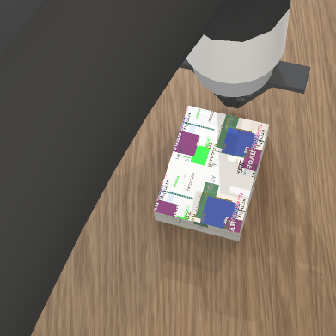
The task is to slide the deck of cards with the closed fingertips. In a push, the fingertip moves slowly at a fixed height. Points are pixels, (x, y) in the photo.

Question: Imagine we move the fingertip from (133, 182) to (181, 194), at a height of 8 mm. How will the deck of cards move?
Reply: It slides, and turns counterclockwise by about 20° (seen from above).
